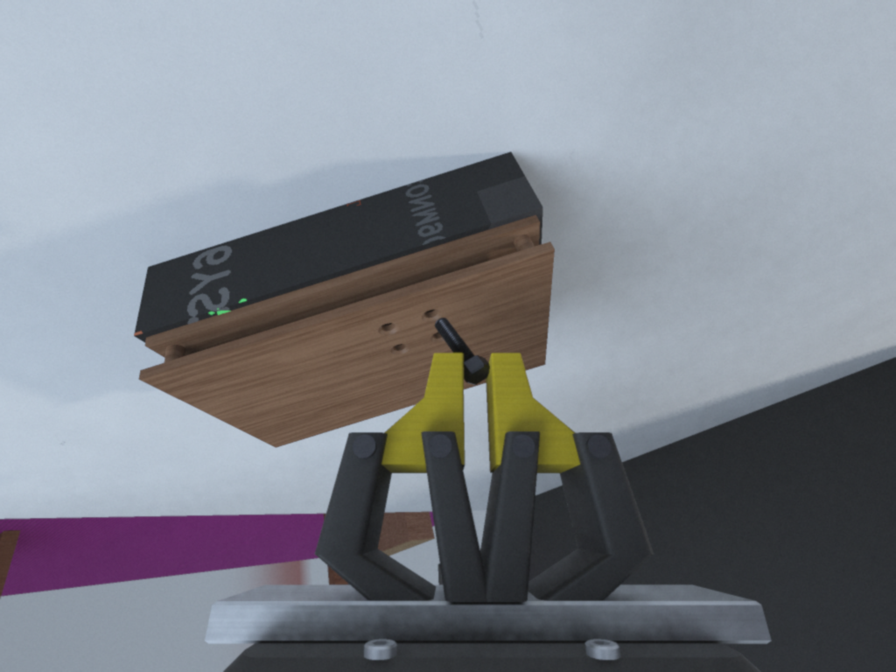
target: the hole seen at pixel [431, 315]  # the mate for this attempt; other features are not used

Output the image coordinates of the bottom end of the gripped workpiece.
(440, 322)
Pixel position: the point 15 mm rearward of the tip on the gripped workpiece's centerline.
(469, 361)
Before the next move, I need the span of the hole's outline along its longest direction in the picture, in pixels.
15 px
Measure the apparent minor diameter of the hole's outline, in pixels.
8 px
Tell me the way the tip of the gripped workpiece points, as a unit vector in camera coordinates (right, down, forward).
[-0.48, -0.65, 0.59]
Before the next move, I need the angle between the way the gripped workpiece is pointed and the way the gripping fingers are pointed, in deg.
33°
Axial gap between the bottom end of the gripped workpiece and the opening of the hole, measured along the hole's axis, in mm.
11.7 mm
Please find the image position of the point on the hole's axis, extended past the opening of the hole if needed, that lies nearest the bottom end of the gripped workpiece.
(440, 347)
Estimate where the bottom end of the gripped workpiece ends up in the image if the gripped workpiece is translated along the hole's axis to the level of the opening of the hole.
(431, 289)
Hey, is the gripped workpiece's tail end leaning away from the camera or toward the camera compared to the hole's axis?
toward
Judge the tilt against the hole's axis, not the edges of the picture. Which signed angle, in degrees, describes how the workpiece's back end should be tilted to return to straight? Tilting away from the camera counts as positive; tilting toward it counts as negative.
+7°
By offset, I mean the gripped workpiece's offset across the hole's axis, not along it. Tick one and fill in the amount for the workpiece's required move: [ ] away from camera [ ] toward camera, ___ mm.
Away from camera, 12.3 mm
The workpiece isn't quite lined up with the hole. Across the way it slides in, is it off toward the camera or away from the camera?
toward
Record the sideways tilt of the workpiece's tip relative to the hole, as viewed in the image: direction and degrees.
Left, 15°
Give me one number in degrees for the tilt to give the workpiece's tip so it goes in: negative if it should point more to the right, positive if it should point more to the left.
-15°
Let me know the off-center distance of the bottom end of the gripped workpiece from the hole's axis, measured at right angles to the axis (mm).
12.4 mm
